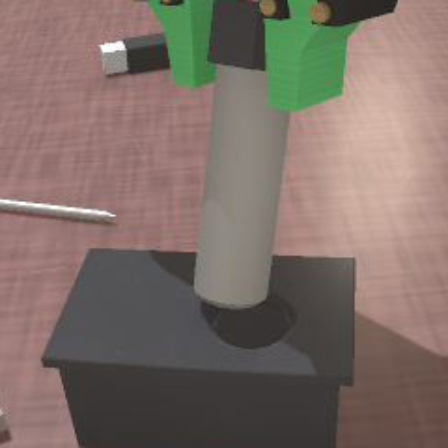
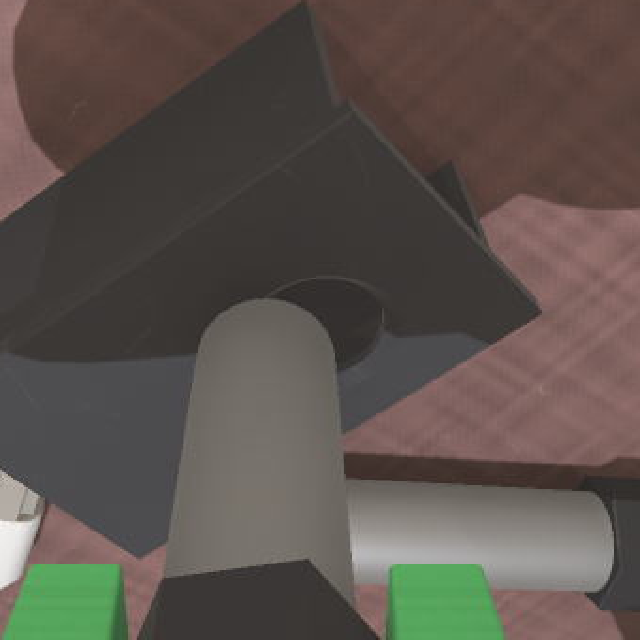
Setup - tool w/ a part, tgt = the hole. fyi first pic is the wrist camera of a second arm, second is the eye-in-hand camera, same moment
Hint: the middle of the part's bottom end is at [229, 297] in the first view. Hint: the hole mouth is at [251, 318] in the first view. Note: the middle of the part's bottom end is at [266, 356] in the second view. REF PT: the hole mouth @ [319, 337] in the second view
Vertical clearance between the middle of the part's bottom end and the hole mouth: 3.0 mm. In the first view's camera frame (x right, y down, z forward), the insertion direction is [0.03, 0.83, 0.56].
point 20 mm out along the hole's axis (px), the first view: [249, 260]
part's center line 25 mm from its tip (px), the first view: [239, 211]
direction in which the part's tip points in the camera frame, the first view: [-0.11, 0.96, 0.27]
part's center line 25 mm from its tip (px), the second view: [262, 448]
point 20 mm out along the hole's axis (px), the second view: [339, 442]
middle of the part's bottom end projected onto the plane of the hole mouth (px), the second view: [264, 342]
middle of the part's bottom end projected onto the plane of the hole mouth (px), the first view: [230, 305]
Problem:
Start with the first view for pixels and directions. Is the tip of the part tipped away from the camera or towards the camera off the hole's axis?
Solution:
towards
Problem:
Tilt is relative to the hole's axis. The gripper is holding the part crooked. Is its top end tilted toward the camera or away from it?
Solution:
away
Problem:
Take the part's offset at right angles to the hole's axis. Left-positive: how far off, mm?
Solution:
5.8 mm
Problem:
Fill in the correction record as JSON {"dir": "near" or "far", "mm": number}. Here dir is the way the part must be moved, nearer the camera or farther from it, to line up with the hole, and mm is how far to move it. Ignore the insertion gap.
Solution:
{"dir": "near", "mm": 6.2}
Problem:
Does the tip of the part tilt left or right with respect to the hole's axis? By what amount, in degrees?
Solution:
9° left
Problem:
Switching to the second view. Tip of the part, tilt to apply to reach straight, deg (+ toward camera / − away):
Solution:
19°
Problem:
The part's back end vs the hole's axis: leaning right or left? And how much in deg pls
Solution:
4° left
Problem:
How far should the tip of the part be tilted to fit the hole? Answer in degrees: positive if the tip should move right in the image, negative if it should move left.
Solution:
-4°
